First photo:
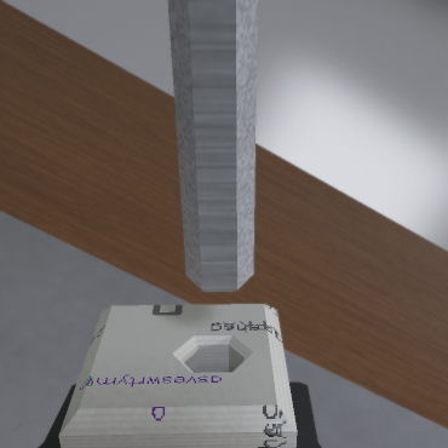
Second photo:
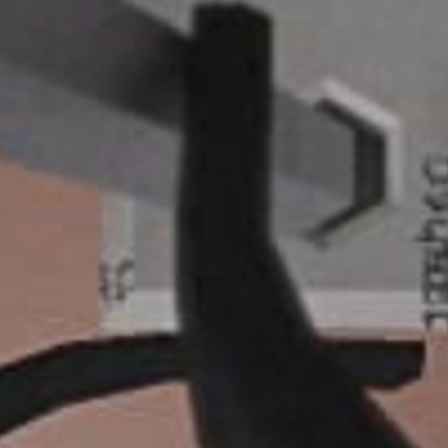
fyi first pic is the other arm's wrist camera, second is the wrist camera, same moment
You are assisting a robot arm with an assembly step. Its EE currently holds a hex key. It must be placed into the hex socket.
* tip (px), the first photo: (220, 277)
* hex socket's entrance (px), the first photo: (212, 353)
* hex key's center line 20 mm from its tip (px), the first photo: (216, 128)
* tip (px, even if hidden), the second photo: (293, 167)
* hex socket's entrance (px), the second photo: (326, 163)
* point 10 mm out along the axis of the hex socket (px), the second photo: (318, 150)
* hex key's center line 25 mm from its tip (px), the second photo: (198, 127)
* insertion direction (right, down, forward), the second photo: [0.05, 0.21, 0.98]
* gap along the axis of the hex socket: 0.0128 m
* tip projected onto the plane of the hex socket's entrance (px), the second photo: (305, 182)
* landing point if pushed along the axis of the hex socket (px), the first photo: (221, 358)
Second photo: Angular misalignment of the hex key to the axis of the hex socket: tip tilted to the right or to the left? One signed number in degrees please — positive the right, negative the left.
8
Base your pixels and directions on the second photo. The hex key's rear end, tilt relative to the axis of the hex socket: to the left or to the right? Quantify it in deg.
8° left
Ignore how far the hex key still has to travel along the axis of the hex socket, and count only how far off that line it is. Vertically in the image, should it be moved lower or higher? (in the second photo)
Higher
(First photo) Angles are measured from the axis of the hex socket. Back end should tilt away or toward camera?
away
